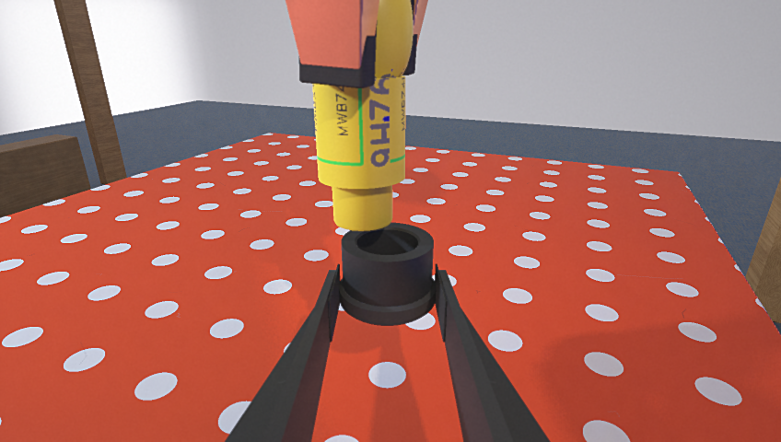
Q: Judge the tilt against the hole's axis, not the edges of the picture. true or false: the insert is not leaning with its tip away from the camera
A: true
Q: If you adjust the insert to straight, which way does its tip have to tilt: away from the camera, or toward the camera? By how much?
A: Away from the camera, 3 degrees
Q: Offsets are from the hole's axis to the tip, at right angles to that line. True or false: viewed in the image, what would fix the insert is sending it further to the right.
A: True
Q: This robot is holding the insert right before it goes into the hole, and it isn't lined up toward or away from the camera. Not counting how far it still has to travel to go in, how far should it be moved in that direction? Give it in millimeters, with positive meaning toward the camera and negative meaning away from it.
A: +2.4 mm
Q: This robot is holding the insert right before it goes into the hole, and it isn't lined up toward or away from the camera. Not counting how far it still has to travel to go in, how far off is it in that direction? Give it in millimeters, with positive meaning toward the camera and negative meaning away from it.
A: -2.4 mm
